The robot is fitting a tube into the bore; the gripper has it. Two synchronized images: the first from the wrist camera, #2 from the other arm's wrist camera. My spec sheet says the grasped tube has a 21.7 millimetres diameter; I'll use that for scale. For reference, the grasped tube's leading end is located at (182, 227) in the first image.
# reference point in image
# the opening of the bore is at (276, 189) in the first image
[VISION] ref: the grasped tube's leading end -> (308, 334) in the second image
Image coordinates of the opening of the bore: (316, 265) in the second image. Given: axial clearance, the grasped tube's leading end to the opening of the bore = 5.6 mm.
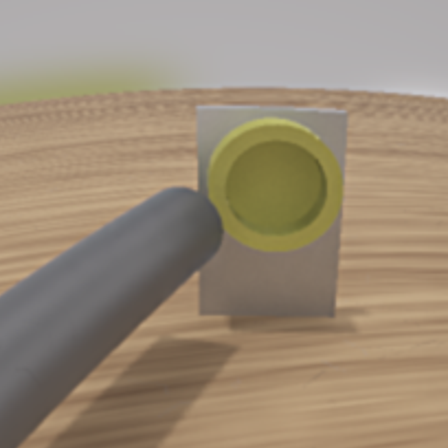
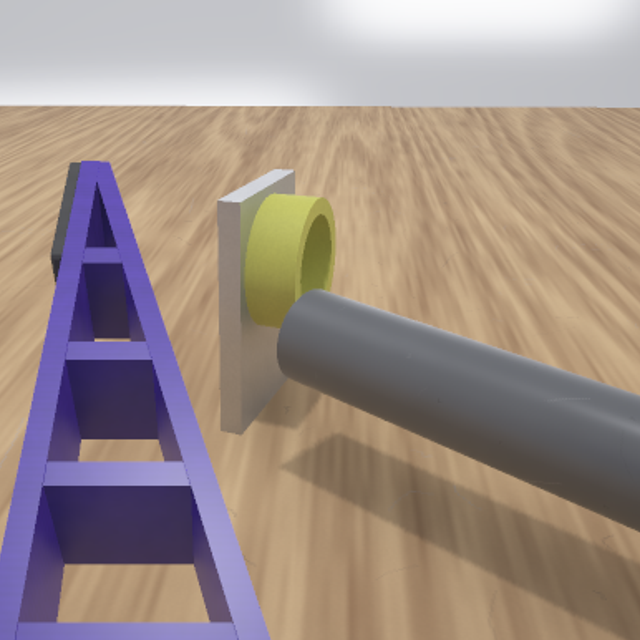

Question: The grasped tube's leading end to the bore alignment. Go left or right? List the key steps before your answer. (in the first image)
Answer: Tip at (182, 227), bore at (276, 189)
Gap along the axis ≈ 5.6 mm
Pushed straight in, it lands at (182, 221)
Its miss has a component of 93.8 px left
Scale that way ≈ 3.97 px/mm
Offset = 93.8 / 3.97 = 23.6 mm
Answer: right

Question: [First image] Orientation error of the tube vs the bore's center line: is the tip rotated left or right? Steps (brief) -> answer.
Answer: Tip at (182, 227)
50 mm back along its center line: (87, 300)
If it were straight, that would be at (180, 295)
The difference has a component of 94.3 px left
At about 5.2 px/mm, that's 94.3 / 5.2 = 18.1 mm
Its rear end leans asin(18.1 / 50) = 21° that way, so its tip points right
Answer: right

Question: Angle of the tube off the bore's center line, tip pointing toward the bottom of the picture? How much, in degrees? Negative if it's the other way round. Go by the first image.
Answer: -2

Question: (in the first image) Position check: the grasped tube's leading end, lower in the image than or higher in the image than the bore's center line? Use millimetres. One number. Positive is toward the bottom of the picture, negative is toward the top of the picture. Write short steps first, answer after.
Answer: Tip at (182, 227), bore at (276, 189)
Gap along the axis ≈ 5.6 mm
Pushed straight in, it lands at (182, 221)
Its miss has a component of 34.4 px toward the bottom of the picture
Scale that way ≈ 3.71 px/mm
Offset = 34.4 / 3.71 = 9.3 mm
Answer: +9.3
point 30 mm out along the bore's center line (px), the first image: (291, 218)
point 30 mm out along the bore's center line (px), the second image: (437, 279)
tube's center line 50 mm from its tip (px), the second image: (514, 414)
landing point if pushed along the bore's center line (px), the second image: (284, 331)
